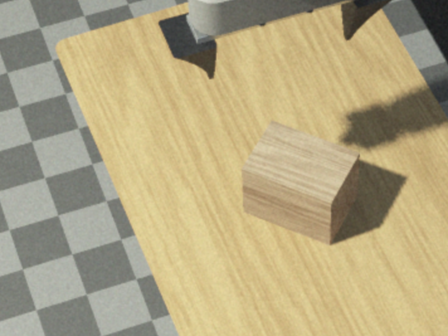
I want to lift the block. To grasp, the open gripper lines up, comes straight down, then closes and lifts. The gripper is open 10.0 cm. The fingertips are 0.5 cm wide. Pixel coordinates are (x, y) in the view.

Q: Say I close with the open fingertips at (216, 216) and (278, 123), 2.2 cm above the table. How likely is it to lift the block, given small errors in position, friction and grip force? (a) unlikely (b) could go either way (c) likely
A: c
